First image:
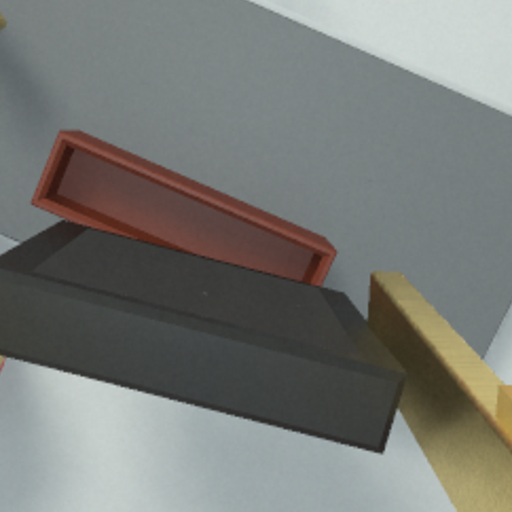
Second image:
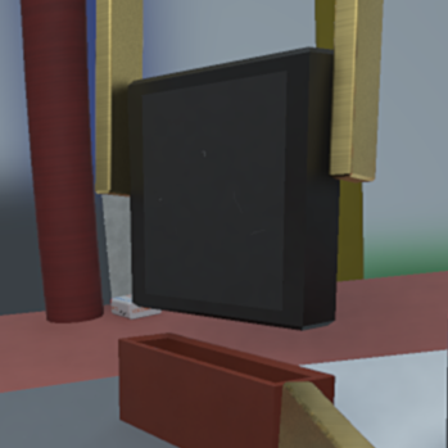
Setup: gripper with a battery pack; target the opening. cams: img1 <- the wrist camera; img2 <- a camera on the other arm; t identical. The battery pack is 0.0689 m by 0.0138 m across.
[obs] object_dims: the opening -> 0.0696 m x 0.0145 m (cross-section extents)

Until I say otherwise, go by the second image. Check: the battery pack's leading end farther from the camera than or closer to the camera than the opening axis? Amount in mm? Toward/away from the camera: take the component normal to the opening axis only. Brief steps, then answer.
Leading end at (224, 315), opening at (213, 354)
Gap along the axis ≈ 9.3 mm
Pushed straight in, it lands at (223, 346)
Its miss has a component of 8.2 px farther from the camera
Scale that way ≈ 0.67 px/mm
Offset = 8.2 / 0.67 = 12.2 mm
Final answer: 12.2 mm farther
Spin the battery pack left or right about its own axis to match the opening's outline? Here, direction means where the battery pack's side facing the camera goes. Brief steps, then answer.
Across its leading end, its midline runs from (150, 305) to (314, 328)
Matched to the opening, that would run from (163, 303) to (301, 330)
So it's rolled about 9° right
Final answer: left
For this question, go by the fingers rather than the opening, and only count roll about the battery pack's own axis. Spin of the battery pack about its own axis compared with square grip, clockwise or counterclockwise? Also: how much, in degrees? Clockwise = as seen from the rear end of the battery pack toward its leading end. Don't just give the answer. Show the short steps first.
Across its leading end, its midline runs from (150, 305) to (314, 328)
Square in the fingers, that would run from (134, 308) to (330, 324)
So it's rolled about 14° clockwise
Final answer: 14 degrees clockwise
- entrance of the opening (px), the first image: (183, 227)
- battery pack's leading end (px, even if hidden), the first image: (196, 282)
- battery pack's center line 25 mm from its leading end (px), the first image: (193, 303)
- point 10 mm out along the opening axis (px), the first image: (180, 232)
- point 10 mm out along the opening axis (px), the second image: (214, 319)
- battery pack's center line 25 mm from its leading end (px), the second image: (224, 230)
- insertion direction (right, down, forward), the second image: [0.02, 0.98, 0.21]
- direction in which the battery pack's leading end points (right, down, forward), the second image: [0.03, 0.98, 0.21]
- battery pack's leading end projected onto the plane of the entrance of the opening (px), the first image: (197, 275)
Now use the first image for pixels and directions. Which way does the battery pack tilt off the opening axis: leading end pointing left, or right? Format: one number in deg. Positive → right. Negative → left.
0
